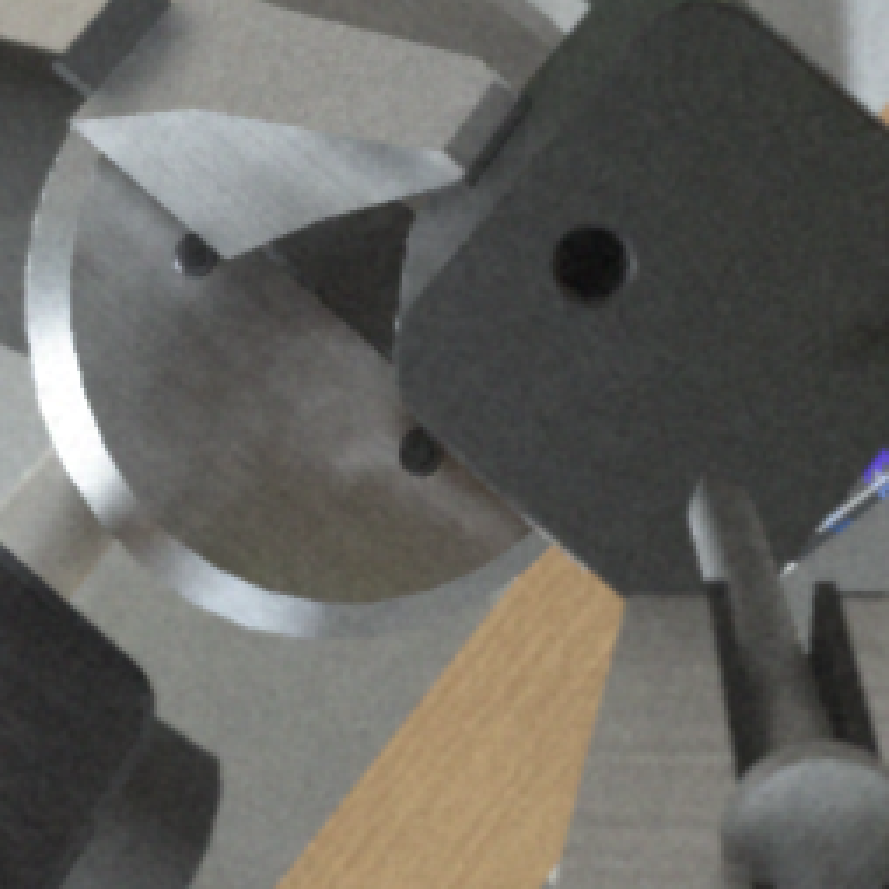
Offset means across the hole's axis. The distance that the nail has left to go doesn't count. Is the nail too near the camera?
No
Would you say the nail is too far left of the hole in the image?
No
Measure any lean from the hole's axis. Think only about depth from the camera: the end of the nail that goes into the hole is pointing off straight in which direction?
Away from the camera
